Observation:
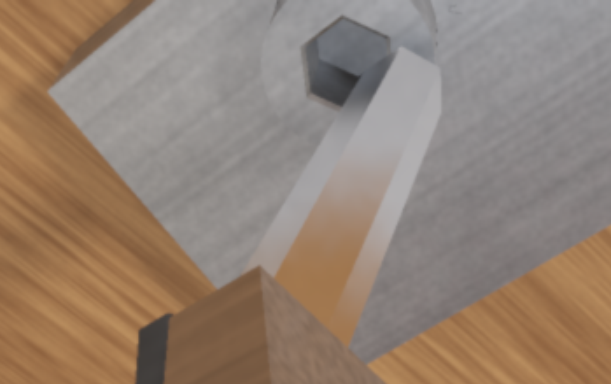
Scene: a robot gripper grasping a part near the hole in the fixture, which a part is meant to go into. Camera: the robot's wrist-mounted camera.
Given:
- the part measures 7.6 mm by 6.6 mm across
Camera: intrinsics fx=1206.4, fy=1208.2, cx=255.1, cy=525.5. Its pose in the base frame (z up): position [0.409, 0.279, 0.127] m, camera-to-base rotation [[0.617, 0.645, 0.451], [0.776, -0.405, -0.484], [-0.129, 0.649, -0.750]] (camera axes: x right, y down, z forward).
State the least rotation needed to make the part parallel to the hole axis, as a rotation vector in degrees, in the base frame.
[-3, 7, 0]
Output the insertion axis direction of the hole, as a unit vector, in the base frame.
[0.00, 0.00, -1.00]
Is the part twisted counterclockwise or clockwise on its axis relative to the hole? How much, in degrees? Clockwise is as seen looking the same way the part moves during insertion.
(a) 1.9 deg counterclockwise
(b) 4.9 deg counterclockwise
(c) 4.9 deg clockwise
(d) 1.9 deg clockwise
d
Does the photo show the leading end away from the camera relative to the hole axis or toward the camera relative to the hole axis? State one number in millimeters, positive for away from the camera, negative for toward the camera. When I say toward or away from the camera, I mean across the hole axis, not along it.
0.3
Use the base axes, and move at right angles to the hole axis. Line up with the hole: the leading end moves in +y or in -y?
-y
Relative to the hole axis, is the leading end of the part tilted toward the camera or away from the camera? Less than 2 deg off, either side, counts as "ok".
Away
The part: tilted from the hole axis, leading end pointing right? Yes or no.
Yes
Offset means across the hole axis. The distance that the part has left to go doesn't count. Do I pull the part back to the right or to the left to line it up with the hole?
left
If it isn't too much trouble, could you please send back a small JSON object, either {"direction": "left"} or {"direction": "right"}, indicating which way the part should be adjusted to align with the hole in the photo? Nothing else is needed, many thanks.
{"direction": "left"}
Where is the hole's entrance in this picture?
(347, 67)
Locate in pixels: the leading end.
(403, 90)
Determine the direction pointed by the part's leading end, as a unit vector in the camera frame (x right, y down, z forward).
[0.24, -0.58, 0.78]
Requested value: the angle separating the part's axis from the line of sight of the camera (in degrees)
18.3
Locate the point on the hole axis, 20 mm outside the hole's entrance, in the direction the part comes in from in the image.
(328, 163)
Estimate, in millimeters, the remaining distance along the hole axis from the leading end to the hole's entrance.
2.7 mm
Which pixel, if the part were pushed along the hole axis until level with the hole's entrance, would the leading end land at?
(404, 78)
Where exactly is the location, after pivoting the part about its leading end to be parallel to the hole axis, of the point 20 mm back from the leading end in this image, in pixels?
(393, 191)
